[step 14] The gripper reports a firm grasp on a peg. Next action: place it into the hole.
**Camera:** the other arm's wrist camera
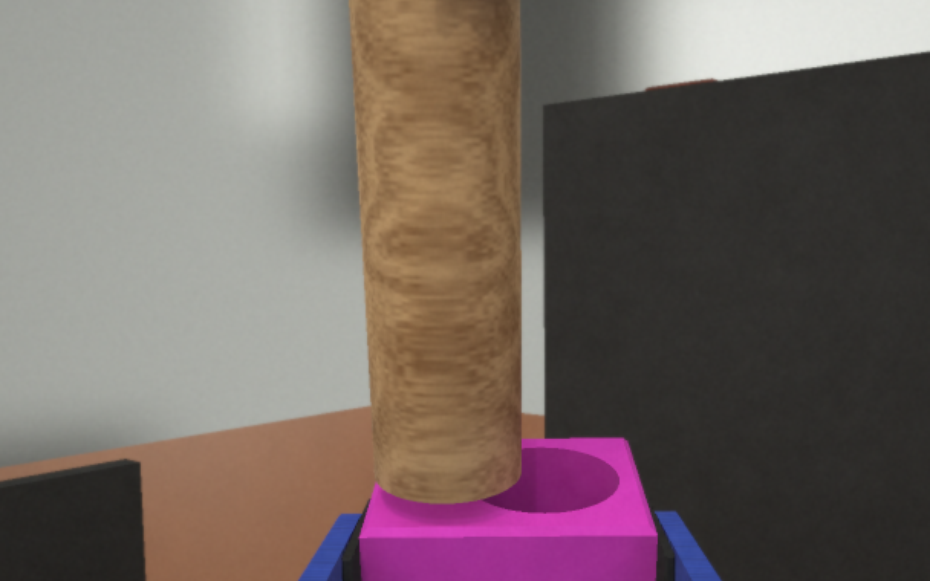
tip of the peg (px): (448, 470)
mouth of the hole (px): (542, 477)
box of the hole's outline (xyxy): [465, 447, 619, 513]
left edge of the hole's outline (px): (465, 478)
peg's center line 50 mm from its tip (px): (440, 190)
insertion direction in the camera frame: [0.01, 0.95, 0.30]
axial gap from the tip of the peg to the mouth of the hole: 5 mm
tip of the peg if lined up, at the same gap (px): (542, 454)
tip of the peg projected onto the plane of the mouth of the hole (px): (449, 494)
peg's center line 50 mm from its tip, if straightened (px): (440, 190)

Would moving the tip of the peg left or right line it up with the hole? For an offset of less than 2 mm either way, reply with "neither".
right

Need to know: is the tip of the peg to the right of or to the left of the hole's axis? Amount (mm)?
left, 17 mm

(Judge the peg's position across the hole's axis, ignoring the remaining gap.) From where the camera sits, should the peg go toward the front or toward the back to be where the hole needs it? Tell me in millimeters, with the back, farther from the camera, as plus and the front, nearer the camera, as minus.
+7 mm
